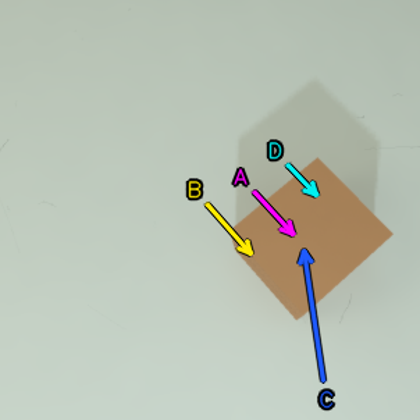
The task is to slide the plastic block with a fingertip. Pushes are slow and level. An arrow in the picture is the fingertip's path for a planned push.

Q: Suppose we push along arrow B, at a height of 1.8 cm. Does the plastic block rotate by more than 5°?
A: Yes
